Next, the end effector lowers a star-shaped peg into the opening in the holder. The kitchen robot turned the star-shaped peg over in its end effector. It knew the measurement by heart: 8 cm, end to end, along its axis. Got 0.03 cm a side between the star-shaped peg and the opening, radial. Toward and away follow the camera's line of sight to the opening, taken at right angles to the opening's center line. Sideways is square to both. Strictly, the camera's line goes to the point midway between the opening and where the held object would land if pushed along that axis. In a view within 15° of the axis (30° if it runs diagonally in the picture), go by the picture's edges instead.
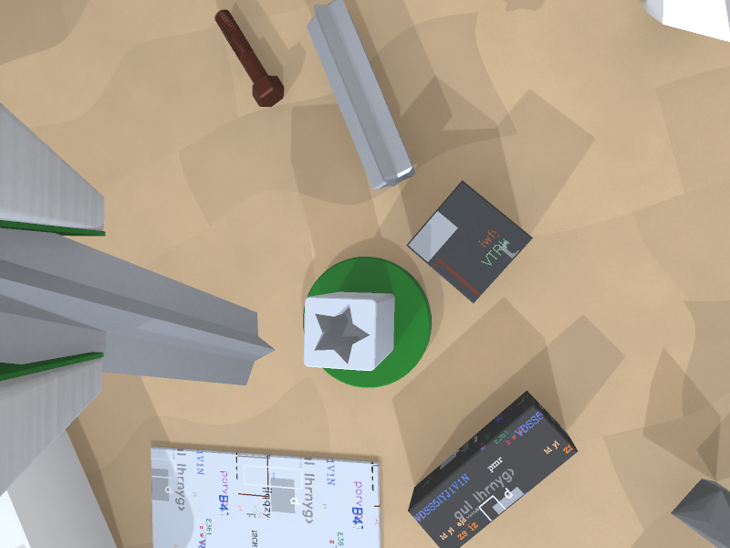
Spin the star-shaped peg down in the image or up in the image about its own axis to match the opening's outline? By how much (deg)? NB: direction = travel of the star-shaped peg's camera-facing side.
0°
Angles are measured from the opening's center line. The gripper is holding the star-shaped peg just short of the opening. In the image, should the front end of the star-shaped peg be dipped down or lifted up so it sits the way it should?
up
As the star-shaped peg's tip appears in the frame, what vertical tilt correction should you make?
Tip tilted up
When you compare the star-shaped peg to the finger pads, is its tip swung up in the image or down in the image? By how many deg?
Down, 16°
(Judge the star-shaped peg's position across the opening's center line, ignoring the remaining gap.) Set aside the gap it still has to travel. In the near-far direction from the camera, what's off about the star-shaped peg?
It's too far from the camera.
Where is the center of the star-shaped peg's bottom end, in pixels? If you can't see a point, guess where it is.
(243, 348)
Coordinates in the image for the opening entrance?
(339, 333)
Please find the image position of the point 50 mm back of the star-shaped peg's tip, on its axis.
(101, 314)
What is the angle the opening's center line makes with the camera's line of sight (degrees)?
18°
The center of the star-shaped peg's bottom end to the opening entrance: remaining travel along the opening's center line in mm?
38.9 mm
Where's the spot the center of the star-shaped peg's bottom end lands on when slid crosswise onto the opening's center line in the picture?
(299, 351)
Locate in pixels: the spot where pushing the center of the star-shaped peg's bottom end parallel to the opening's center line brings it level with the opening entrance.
(294, 330)
